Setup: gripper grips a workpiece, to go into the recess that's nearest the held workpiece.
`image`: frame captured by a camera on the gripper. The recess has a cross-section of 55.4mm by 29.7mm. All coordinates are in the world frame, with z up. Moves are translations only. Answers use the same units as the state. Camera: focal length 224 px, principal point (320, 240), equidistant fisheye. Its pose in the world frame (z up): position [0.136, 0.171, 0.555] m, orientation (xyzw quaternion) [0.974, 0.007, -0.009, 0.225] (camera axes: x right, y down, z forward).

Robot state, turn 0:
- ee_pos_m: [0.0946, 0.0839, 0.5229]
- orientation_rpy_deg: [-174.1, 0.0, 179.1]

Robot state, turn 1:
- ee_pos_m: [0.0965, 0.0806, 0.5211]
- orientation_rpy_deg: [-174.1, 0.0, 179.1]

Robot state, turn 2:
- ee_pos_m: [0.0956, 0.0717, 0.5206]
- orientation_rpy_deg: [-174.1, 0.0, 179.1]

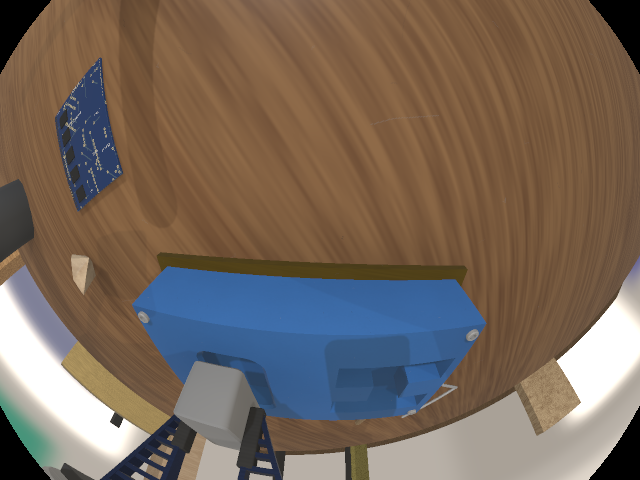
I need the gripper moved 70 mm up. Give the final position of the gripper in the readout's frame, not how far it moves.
[0.0956, 0.0717, 0.5906]
